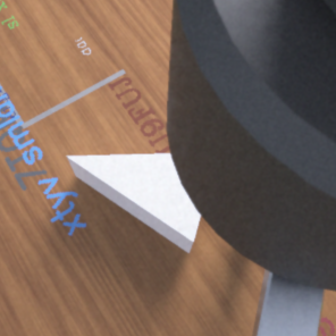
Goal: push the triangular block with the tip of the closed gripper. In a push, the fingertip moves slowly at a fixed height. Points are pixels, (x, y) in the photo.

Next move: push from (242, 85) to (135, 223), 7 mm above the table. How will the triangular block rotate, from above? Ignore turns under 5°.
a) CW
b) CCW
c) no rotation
a
